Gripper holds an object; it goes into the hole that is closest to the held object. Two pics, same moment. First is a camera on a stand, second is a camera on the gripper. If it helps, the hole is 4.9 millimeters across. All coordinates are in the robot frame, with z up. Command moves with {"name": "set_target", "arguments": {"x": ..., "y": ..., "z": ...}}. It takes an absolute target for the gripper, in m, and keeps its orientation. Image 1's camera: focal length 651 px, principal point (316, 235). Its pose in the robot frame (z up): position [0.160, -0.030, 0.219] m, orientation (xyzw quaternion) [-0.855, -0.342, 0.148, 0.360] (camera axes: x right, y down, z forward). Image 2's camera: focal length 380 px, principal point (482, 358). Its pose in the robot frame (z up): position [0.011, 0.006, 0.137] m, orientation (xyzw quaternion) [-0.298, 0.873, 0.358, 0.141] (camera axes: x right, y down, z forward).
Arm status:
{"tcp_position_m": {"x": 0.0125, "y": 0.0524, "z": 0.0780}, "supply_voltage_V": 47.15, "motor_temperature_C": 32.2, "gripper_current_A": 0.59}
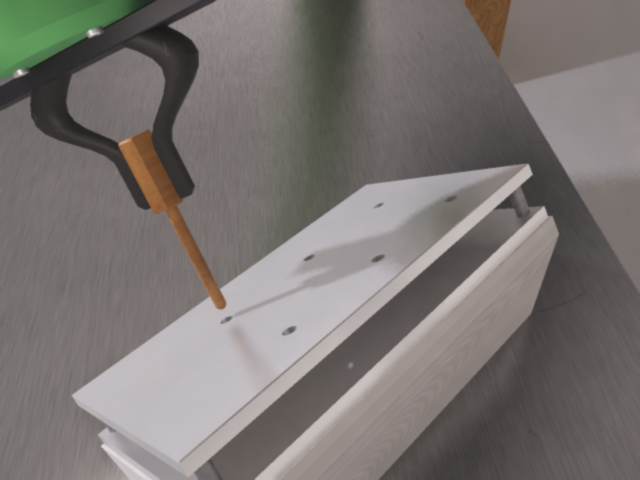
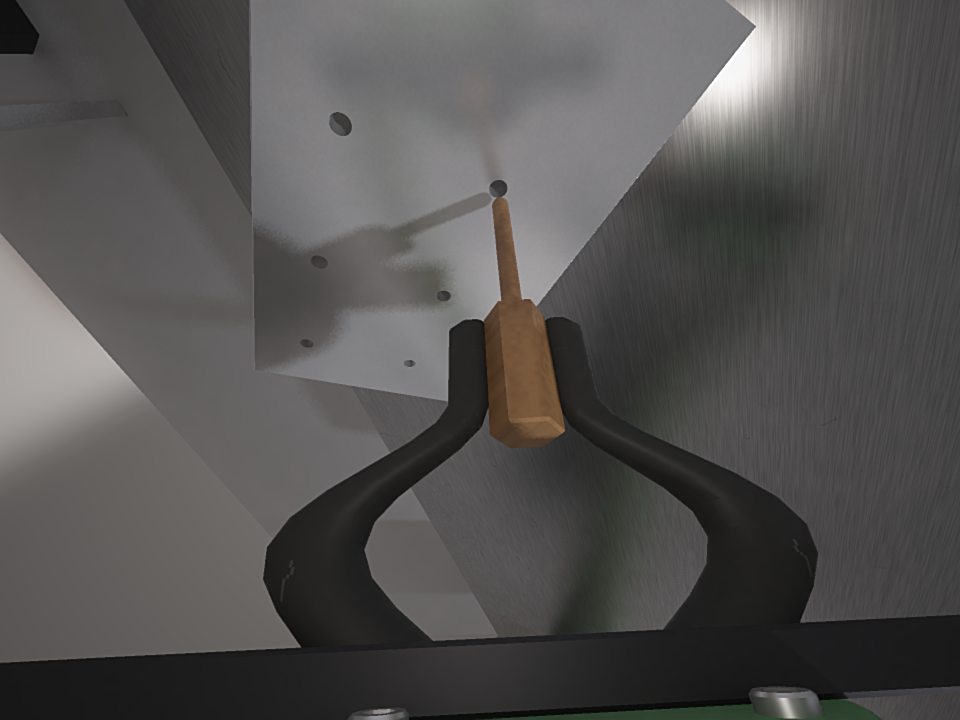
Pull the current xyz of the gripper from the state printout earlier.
{"x": 0.0125, "y": 0.0524, "z": 0.0780}
